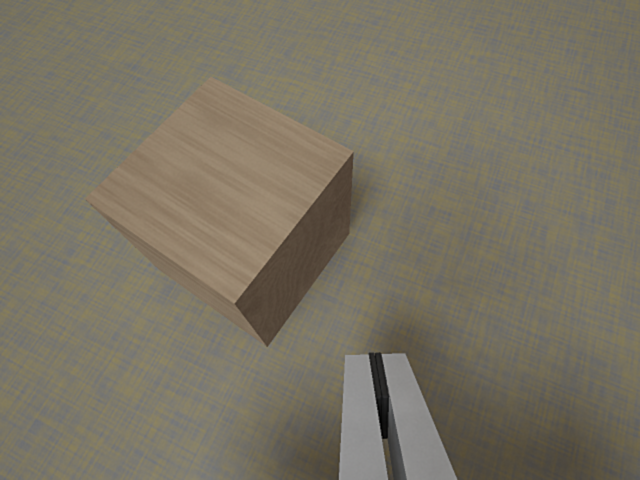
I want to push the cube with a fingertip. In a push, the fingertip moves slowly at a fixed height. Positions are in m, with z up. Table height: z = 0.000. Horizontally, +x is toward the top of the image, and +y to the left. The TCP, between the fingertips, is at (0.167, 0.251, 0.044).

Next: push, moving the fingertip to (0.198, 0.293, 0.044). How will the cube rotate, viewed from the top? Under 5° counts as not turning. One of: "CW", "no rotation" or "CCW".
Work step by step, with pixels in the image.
The push goes from (374, 372) to (226, 264).
In the image, it goes mostly left.
The center of mass is at (240, 219). Projected to the push's height, it's at (230, 195).
The push's line passes below the center of mass.
Pushing left, below the center of mass, turns it clockwise.
Answer: CW
